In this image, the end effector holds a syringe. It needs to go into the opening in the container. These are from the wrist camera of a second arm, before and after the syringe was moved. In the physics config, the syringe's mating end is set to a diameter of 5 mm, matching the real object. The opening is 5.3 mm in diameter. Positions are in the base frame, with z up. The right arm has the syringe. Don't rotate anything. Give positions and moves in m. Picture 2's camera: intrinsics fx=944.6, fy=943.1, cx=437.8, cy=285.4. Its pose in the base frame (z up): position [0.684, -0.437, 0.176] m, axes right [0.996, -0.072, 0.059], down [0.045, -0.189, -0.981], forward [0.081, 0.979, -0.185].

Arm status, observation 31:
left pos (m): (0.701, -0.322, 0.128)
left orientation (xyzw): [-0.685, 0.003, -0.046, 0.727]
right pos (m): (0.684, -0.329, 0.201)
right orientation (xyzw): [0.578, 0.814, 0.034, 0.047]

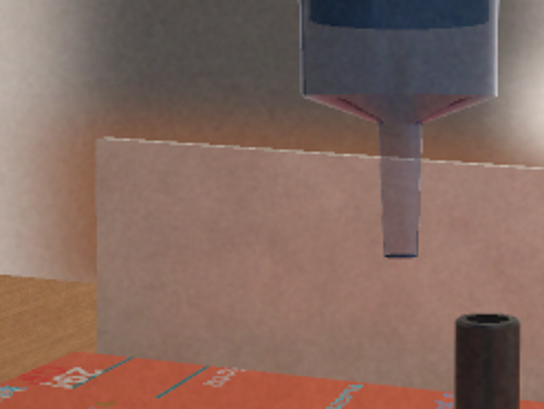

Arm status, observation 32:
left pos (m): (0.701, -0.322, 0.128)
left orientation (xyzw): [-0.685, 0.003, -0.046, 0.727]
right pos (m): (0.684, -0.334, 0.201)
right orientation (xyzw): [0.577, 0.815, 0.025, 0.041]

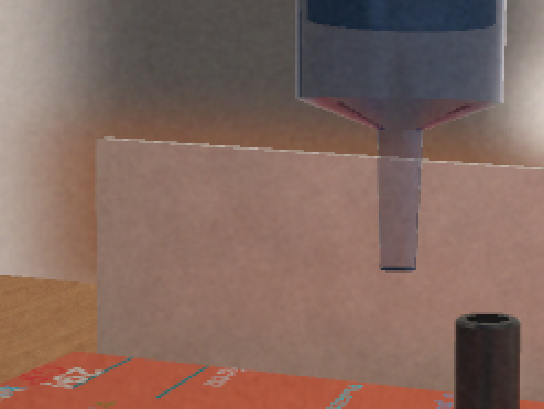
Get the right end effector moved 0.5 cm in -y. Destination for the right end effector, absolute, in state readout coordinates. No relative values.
(0.684, -0.339, 0.201)
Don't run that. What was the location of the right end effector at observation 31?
(0.684, -0.329, 0.201)
